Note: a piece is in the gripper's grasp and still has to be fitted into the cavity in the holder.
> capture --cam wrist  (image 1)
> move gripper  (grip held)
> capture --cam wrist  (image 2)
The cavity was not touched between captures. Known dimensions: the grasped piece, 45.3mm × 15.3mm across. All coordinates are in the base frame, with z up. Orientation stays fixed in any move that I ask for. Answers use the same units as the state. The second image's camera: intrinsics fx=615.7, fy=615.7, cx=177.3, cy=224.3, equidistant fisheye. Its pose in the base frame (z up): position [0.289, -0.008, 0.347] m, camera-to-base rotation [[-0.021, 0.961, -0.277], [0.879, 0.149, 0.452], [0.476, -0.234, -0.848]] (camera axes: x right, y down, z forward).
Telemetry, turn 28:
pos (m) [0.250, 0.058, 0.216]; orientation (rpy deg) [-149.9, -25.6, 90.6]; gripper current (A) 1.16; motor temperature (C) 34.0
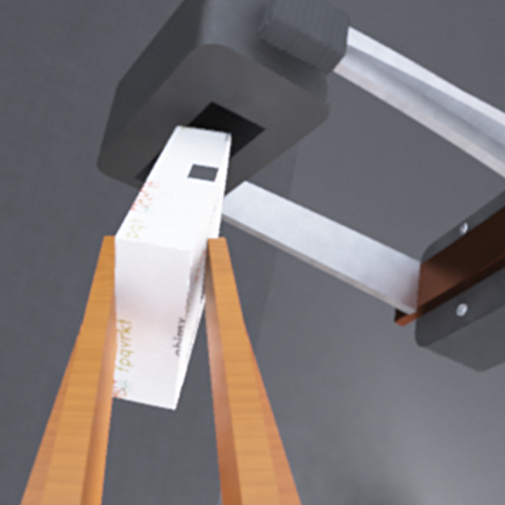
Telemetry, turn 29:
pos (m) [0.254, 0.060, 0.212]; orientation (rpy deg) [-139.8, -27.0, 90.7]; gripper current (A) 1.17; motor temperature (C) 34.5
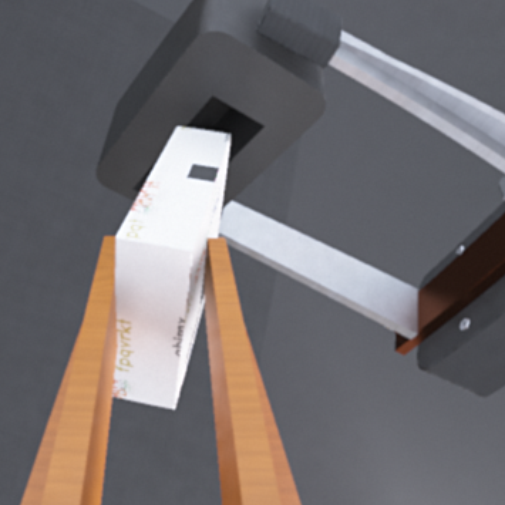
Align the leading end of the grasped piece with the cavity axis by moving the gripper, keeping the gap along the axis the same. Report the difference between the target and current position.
[-0.001, -0.003, 0.001]

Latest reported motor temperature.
34.5 C

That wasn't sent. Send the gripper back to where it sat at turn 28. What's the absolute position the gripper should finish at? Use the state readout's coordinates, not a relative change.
[0.250, 0.058, 0.216]
